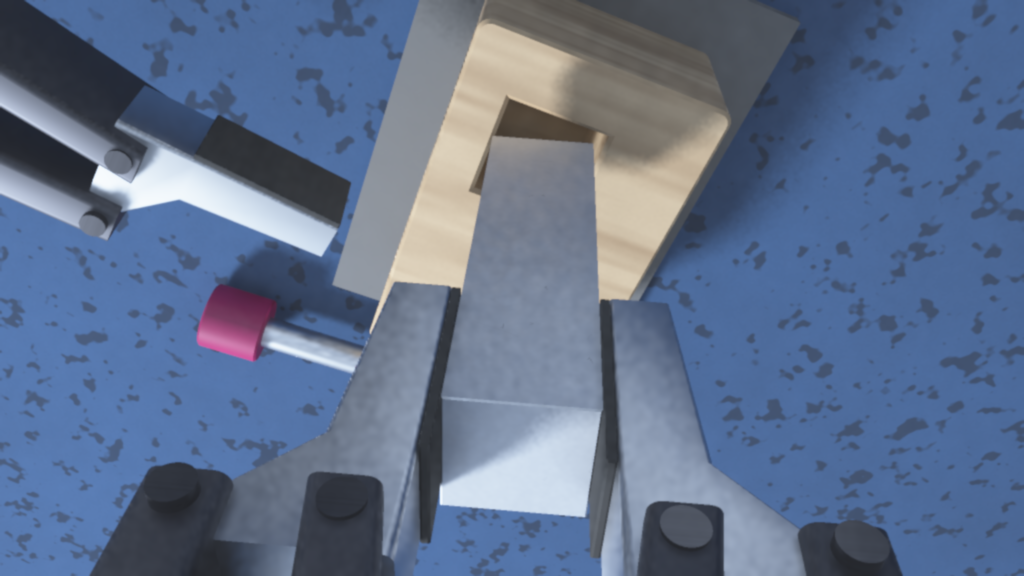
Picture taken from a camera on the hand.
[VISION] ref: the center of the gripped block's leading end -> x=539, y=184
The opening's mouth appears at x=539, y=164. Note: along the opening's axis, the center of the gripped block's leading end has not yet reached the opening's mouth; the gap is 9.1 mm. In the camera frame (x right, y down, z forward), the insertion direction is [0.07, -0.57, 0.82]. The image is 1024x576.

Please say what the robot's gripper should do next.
Roll the gripped block 18° clockwise, as seen from its rear end. Then push it straight in.

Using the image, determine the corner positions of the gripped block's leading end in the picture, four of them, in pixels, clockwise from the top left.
x=492, y=135, x=593, y=143, x=583, y=229, x=489, y=222

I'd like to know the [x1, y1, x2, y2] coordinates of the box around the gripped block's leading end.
[489, 135, 593, 229]

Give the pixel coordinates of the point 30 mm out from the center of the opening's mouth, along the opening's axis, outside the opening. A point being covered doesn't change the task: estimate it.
x=532, y=249

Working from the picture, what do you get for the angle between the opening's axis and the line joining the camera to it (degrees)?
27°

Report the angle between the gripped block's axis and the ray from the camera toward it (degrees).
28°

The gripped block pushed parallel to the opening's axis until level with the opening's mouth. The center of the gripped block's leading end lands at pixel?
x=541, y=161

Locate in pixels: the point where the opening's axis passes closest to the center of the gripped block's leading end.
x=537, y=187

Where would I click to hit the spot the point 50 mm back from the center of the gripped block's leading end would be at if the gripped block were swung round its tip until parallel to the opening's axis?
x=523, y=364
